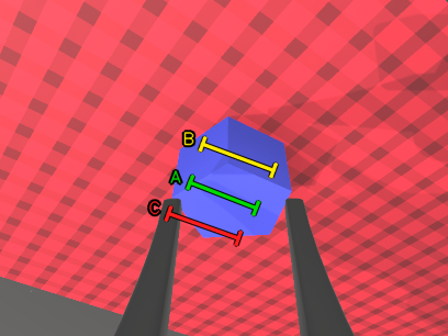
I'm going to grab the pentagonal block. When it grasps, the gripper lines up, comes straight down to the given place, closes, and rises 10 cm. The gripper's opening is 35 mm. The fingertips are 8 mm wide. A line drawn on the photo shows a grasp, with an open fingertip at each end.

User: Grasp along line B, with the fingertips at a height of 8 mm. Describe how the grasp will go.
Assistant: A finger hits the pentagonal block on the way in.
